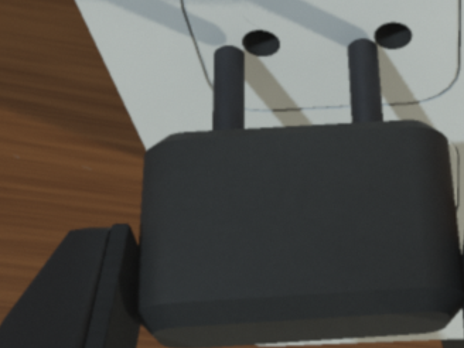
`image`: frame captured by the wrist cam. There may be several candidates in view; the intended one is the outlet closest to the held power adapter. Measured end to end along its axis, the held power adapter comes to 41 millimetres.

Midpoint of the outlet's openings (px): [326, 39]
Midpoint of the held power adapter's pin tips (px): [296, 48]
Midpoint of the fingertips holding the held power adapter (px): [301, 246]
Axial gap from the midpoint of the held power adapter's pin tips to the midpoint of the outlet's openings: 1 mm
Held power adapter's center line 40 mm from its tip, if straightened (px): [279, 300]
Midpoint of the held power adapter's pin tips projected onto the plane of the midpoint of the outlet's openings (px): [296, 43]
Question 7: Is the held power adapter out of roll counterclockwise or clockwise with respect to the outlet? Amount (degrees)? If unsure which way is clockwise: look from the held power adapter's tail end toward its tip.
Clockwise, 4°
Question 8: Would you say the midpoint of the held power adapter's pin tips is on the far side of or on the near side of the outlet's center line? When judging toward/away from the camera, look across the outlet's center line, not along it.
Far side
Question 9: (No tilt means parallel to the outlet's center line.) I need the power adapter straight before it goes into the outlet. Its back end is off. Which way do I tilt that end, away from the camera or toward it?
Toward the camera.
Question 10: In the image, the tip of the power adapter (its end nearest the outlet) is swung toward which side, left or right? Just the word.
left
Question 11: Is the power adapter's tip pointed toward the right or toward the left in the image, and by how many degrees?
Toward the left, 4°
